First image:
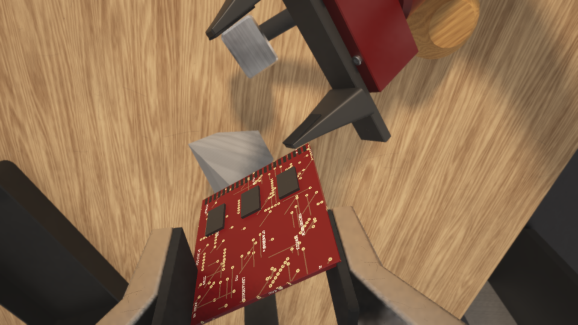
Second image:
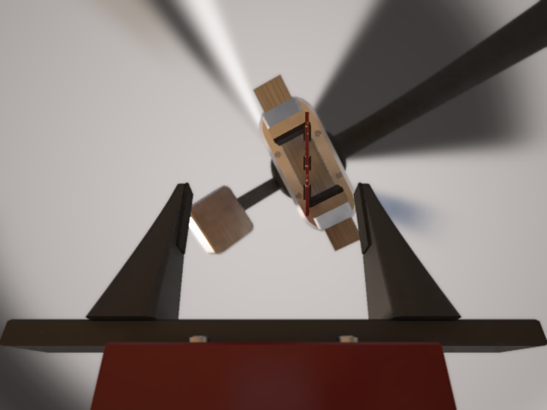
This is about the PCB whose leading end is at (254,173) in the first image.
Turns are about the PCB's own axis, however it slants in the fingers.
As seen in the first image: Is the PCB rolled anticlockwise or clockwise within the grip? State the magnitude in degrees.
anticlockwise, 26°
